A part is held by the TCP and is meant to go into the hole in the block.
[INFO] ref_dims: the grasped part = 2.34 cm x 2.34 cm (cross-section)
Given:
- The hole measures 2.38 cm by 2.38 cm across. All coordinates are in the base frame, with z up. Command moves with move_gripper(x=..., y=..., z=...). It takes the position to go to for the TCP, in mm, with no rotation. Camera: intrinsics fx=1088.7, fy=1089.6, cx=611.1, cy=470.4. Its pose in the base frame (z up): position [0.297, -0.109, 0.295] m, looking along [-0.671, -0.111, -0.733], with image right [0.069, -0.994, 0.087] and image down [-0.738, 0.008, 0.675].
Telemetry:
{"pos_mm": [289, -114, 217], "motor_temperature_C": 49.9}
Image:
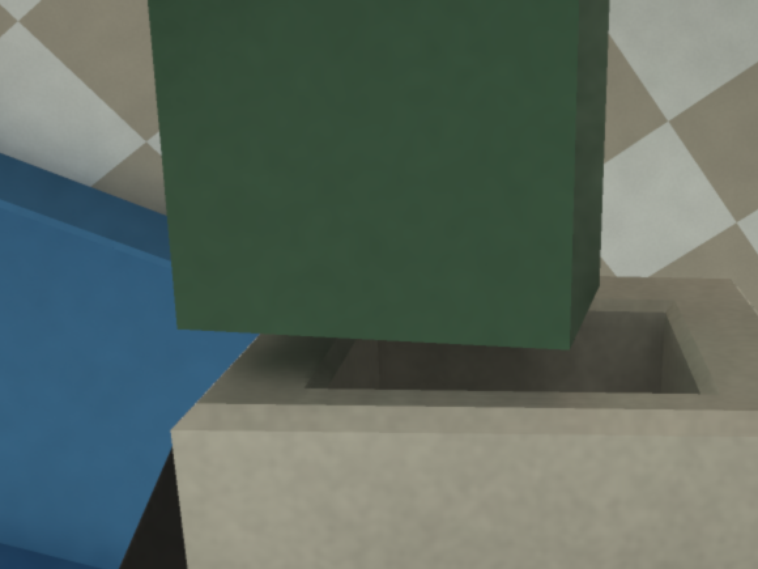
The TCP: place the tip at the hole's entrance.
move_gripper(x=286, y=-121, z=216)
